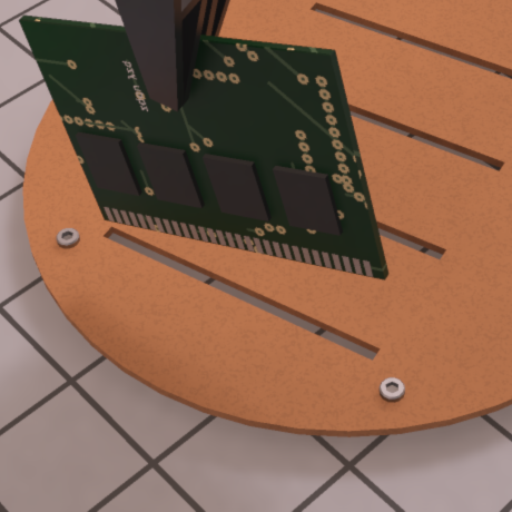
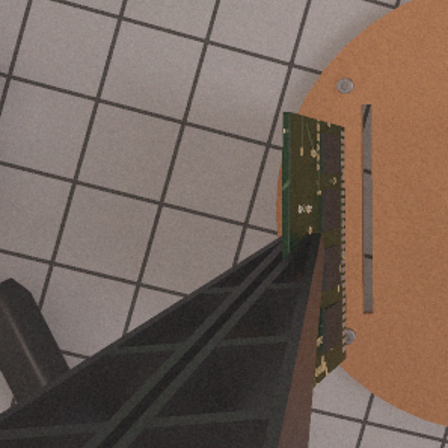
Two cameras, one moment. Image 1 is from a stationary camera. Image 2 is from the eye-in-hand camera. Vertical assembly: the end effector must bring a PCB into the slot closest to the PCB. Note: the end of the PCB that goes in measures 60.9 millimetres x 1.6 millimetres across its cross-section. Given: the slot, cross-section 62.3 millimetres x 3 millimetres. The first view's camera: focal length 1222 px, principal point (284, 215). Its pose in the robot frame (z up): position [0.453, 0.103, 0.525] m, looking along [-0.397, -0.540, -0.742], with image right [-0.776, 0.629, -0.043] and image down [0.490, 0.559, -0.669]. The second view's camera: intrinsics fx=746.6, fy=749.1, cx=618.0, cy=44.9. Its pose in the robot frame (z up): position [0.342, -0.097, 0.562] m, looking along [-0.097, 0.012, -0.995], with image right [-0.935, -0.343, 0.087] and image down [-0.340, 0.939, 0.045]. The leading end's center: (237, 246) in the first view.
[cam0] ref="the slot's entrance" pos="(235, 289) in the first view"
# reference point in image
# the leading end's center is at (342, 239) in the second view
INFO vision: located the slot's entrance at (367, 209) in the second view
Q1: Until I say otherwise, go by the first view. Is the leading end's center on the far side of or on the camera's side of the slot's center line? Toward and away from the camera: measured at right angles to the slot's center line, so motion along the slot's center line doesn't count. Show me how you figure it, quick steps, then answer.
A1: The first view: leading end at (237, 246), slot at (235, 289)
The second view: leading end at (342, 239), slot at (367, 209)
Let g be the gap along the axis, d the offset away from the first view's camera, and s the offset to the right in the first view
s ≈ 1.4 mm
In the first view it looks 7.8 mm out along the axis: 0.63 g + 0.78 d = 7.8
In the second view it looks 9.8 mm out along the axis: 0.34 g - 0.93 d + 0.15 s = 9.8
Solving: g = 17.3 mm, d = -4.0 mm
So: camera's side
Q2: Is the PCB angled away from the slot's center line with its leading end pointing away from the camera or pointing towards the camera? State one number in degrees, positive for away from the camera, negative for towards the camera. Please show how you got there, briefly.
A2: If it were straight, the PCB would be seen about 41° from end-on
It's seen about 50° from end-on
Its rear end leans 50 - 41 = 9° away from the camera, so its leading end points towards the camera
So: -9
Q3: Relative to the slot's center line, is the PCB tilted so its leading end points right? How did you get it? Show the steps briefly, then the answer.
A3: Leading end at (237, 246)
30 mm back along its center line: (192, 115)
If it were straight, that would be at (224, 126)
The difference has a component of 30.5 px left
At about 6.08 px/mm, that's 30.5 / 6.08 = 5.0 mm
Its rear end leans asin(5.0 / 30) = 10° that way, so its leading end points right
So: yes
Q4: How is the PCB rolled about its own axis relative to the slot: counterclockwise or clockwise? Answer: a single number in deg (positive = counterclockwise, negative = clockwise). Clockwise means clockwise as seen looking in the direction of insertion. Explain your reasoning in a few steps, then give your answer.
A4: Across its leading end, its midline runs from (111, 219) to (382, 276)
Matched to the slot, that would run from (116, 213) to (377, 283)
So it's rolled about 3° counterclockwise
So: 3
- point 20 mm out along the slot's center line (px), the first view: (227, 221)
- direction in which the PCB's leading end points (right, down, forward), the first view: [0.23, 0.74, 0.63]
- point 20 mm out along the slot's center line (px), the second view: (348, 229)
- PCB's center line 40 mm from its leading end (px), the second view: (294, 253)
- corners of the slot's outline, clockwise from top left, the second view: (361, 104), (371, 104), (373, 313), (362, 314)
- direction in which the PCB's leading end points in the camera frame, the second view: [-0.10, 0.18, 0.98]
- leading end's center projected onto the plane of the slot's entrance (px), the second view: (359, 221)
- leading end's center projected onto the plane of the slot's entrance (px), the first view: (244, 305)
